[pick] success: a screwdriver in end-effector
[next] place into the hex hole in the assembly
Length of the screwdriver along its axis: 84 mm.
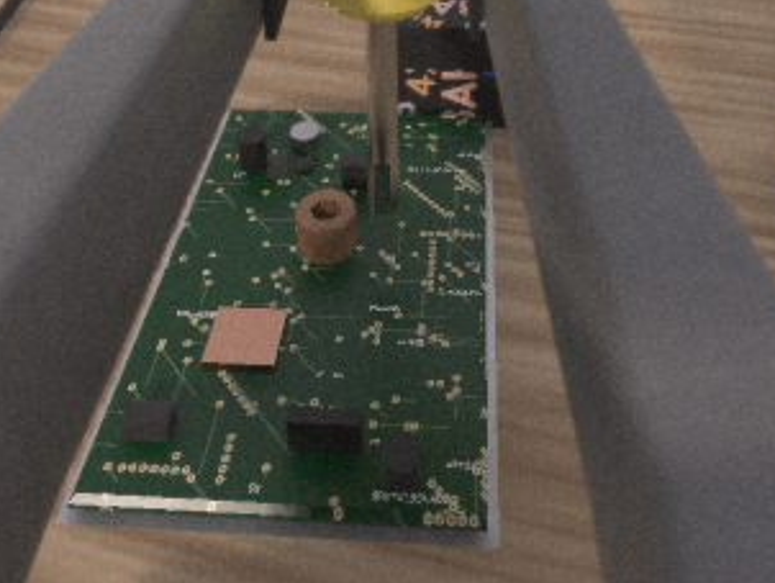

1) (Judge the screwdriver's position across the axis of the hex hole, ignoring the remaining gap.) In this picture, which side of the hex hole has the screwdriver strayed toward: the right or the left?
It has strayed toward the right.
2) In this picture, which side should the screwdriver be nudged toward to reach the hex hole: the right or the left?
It should be nudged toward the left.
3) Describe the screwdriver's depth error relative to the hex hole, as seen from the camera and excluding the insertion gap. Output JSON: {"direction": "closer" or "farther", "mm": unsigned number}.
{"direction": "closer", "mm": 4}
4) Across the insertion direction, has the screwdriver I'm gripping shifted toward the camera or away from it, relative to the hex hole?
It has shifted toward the camera.
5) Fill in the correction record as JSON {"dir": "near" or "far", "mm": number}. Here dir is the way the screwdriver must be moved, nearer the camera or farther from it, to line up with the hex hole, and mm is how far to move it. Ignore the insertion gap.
{"dir": "far", "mm": 4}
